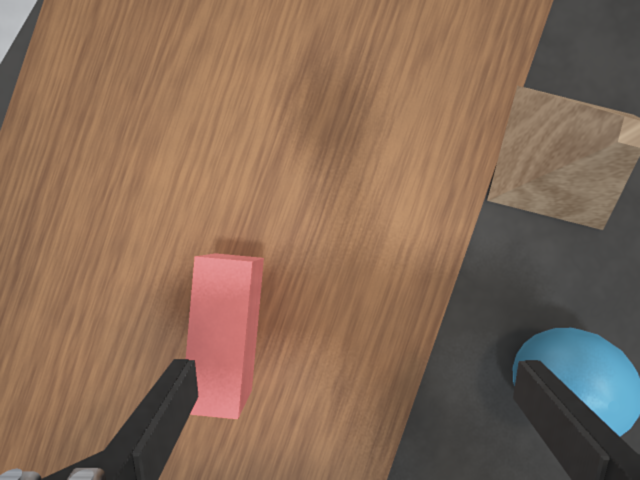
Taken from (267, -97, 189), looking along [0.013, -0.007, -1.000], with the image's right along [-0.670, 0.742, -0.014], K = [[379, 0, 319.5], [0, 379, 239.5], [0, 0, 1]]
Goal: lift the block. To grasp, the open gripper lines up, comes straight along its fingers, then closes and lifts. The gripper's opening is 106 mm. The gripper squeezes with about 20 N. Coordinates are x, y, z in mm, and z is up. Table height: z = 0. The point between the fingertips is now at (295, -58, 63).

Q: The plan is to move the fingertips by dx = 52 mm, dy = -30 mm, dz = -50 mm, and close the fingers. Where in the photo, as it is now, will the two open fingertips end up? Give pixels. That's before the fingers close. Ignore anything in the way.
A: (112, 377) and (337, 378)

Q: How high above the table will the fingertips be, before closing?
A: 13 mm

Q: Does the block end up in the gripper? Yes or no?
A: Yes

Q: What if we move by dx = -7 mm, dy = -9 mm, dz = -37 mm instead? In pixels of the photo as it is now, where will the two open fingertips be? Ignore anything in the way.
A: (222, 320) and (468, 321)

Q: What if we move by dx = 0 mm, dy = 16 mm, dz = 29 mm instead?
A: (206, 462) and (620, 465)

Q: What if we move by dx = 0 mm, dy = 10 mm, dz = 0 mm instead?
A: (220, 398) and (538, 400)
